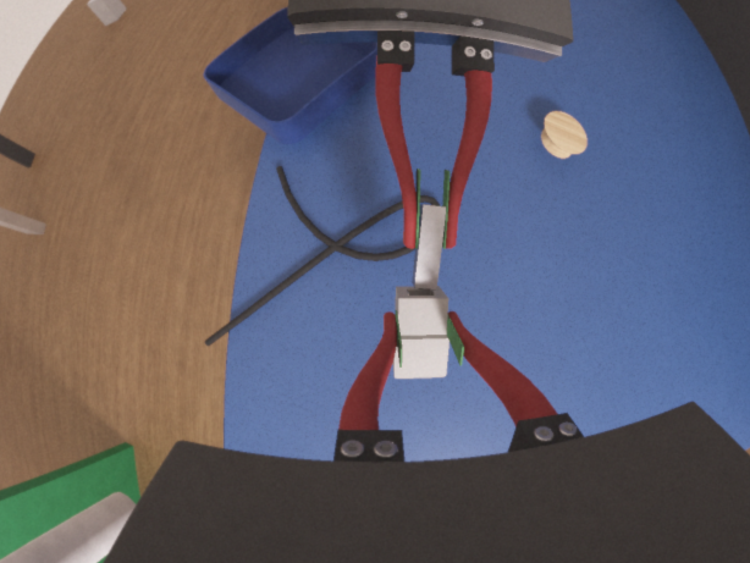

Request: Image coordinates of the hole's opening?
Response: (420, 291)
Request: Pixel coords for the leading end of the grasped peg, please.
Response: (423, 286)
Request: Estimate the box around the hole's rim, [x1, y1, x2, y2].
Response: [407, 288, 434, 295]
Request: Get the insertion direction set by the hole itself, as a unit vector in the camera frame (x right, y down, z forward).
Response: [0.00, 0.97, 0.22]
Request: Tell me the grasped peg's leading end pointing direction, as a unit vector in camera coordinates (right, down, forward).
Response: [-0.09, 0.97, 0.22]
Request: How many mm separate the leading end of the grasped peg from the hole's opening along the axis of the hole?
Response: 2.5 mm
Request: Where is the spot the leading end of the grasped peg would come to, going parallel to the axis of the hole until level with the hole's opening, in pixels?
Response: (423, 290)
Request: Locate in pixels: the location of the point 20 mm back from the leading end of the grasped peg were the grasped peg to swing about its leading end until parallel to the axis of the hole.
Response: (424, 249)
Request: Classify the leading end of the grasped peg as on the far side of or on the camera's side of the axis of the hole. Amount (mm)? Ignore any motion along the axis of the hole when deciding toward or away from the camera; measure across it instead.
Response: Unclear from this view: probably between 3.0 mm to the camera's side and 8.0 mm to the far side. I'd look again from closer, or from another side.
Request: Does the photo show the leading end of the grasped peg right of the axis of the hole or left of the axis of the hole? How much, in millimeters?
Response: 1.6 mm right
